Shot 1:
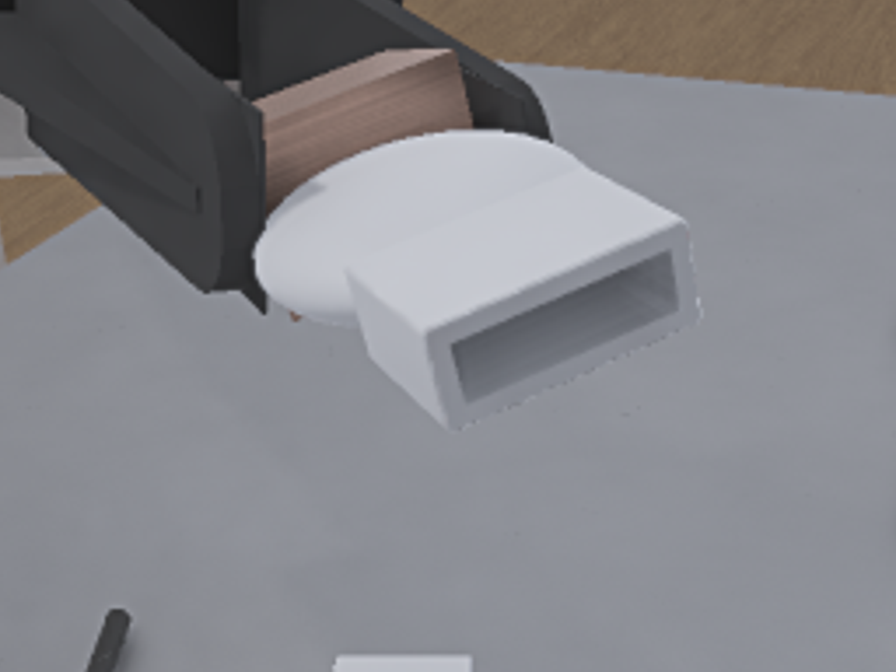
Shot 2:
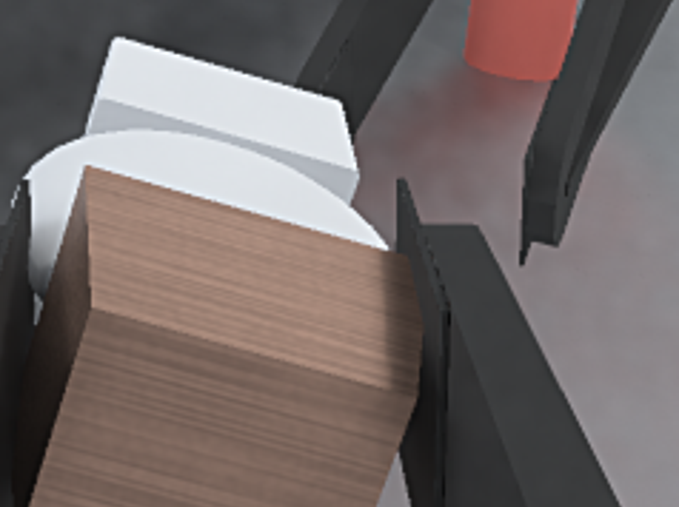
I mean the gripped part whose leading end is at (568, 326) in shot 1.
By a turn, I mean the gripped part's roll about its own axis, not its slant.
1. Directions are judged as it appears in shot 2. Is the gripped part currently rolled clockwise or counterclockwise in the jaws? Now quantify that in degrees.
17° clockwise
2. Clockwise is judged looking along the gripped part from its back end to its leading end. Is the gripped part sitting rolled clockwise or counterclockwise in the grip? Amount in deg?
17° clockwise
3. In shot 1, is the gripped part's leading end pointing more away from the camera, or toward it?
Toward
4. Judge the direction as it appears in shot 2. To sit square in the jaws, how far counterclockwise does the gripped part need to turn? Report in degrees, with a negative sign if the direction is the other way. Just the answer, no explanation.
17
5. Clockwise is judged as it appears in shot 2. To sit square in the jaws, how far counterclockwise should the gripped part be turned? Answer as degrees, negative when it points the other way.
17
